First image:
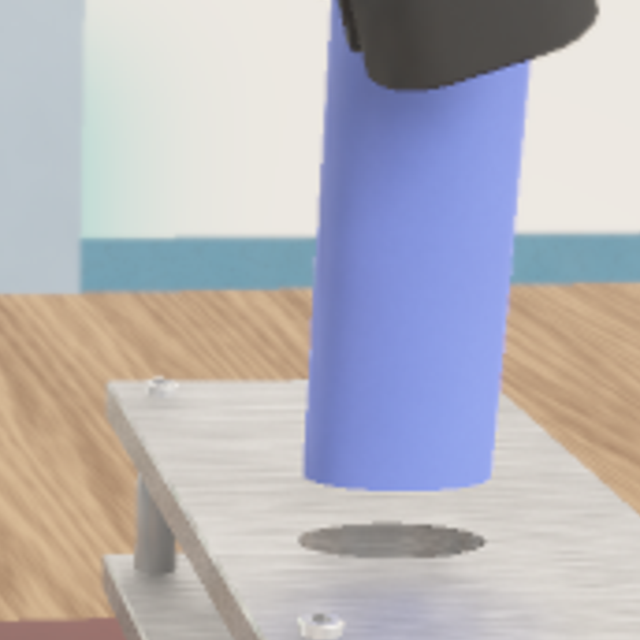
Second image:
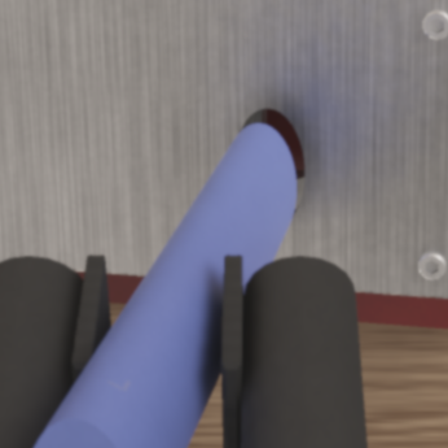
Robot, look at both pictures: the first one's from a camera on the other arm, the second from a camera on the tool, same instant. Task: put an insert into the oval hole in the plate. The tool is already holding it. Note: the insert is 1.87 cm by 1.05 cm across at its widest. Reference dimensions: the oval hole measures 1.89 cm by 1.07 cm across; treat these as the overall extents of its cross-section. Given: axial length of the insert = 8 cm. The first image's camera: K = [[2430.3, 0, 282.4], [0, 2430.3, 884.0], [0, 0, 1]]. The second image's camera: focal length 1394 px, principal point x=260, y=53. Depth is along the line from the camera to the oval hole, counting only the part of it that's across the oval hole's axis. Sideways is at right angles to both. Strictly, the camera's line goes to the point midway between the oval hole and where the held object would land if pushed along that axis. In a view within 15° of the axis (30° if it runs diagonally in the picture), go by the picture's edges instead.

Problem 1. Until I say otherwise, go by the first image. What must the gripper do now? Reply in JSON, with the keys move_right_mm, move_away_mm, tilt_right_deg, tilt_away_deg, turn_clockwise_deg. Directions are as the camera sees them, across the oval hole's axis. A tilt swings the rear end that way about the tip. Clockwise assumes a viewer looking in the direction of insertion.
{"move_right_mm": -0.1, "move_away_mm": 0.0, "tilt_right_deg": 0, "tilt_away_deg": 0, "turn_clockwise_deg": 0}
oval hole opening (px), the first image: x=391, y=540
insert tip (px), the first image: x=397, y=475
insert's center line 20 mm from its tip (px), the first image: x=413, y=265
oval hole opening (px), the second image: x=269, y=170
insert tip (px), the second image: x=260, y=185
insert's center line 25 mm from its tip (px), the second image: x=220, y=258
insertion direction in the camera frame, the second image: [0.20, -0.27, 0.94]
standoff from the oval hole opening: 0.66 cm
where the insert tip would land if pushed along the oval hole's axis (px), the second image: x=269, y=169
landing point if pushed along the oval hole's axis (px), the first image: x=392, y=540
